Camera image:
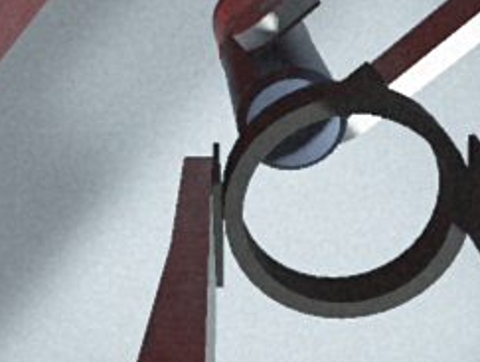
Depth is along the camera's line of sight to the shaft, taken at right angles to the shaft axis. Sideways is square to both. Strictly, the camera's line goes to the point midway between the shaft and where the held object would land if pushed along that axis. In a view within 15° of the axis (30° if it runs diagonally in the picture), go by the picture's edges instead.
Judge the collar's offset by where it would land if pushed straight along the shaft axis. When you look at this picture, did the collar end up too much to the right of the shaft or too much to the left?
right

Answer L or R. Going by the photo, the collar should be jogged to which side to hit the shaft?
L

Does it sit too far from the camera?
Yes.

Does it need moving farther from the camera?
No.
